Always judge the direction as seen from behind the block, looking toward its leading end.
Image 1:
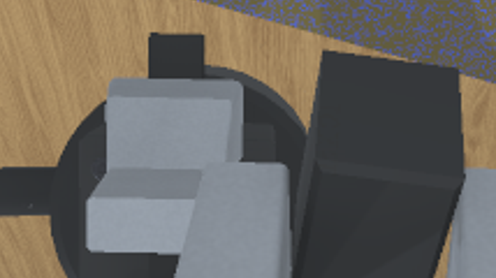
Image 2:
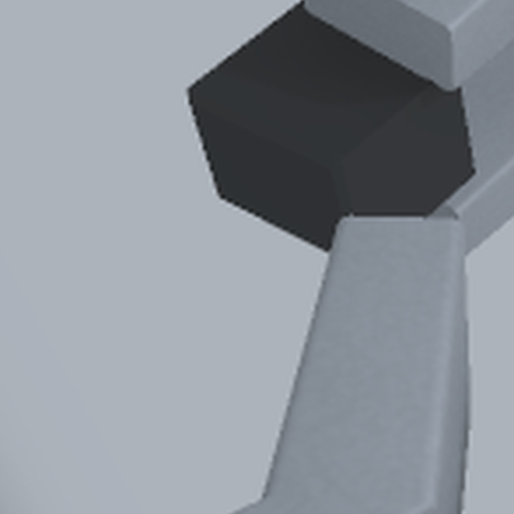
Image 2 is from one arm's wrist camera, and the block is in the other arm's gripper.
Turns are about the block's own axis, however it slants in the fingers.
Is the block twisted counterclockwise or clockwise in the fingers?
Clockwise
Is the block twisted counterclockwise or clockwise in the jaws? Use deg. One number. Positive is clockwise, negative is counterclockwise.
8
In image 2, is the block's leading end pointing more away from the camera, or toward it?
Toward
